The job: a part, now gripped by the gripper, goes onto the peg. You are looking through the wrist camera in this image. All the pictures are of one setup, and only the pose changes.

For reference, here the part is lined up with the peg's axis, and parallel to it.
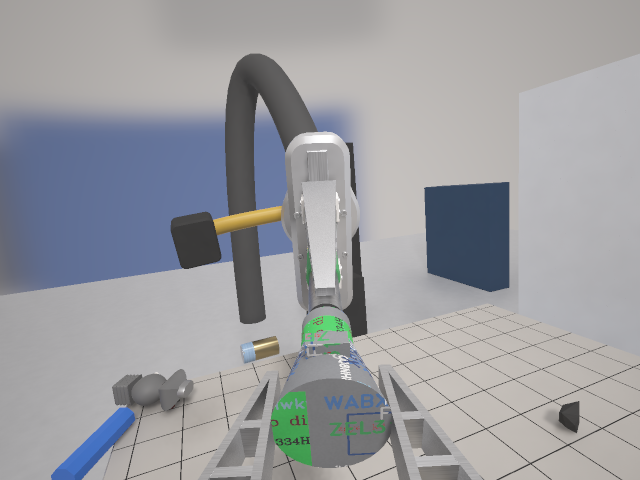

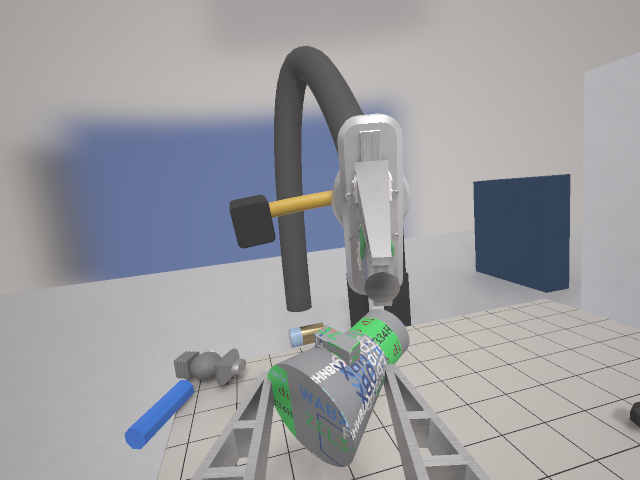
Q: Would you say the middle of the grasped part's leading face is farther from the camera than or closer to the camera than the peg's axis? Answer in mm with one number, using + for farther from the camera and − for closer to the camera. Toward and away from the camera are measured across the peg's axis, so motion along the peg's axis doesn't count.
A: 9

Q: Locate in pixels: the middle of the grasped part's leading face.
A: (386, 331)

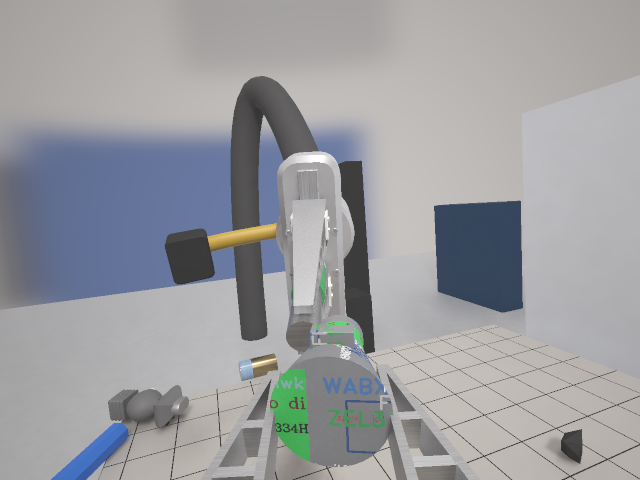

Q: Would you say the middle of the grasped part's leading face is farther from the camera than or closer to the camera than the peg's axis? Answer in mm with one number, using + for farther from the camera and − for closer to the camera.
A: -3

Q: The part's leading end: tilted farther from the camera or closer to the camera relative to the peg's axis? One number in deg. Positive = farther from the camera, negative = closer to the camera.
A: 8

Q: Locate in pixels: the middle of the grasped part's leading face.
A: (339, 337)

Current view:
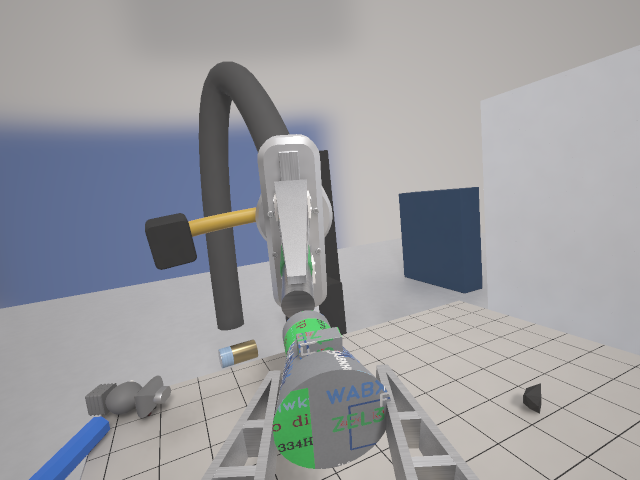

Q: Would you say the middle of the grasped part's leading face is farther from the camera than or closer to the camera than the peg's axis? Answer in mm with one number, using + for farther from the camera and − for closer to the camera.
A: 4

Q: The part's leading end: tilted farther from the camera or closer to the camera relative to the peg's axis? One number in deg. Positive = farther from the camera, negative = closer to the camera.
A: 2

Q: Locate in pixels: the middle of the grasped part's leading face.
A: (306, 331)

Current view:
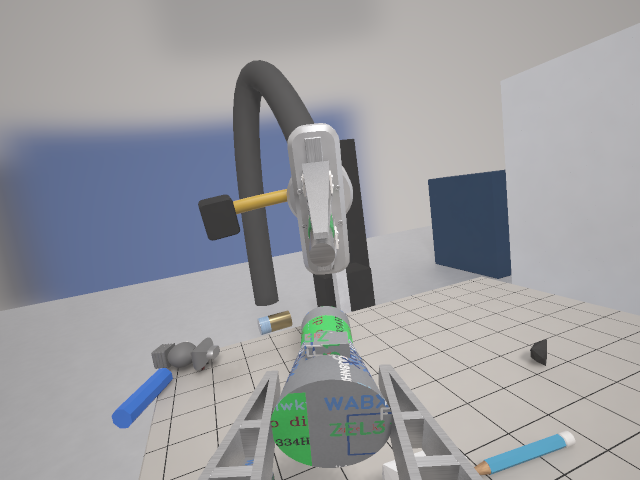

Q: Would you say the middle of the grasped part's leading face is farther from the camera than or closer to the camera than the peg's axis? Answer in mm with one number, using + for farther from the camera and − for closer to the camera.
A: 3

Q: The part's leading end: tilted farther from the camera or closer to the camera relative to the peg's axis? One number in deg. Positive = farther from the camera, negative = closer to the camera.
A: -1

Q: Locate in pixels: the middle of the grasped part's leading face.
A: (325, 326)

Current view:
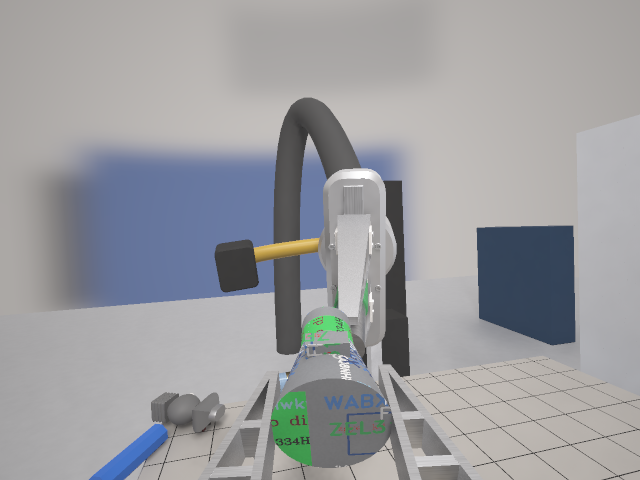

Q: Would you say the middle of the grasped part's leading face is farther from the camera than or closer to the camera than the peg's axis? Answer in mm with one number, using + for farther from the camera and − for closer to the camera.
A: -12

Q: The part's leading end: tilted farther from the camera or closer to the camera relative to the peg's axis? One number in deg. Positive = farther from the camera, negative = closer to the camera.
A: -5

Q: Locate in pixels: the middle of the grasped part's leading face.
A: (326, 326)

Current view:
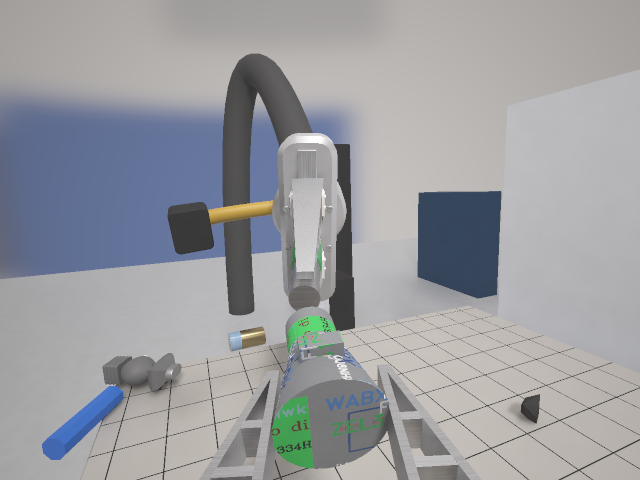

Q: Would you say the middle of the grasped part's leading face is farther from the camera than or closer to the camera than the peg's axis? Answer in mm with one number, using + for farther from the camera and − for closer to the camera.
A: -2

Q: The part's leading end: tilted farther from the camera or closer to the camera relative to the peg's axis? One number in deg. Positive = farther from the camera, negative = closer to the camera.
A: -1

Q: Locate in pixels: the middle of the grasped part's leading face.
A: (309, 326)

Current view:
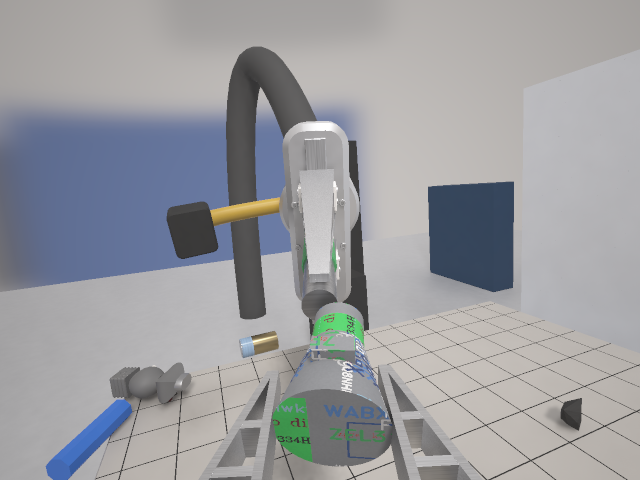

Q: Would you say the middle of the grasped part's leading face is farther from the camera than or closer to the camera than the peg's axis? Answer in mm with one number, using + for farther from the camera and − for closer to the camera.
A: 5

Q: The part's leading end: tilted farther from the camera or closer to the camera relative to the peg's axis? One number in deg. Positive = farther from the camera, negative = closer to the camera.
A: -5

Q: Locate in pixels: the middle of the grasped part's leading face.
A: (339, 321)
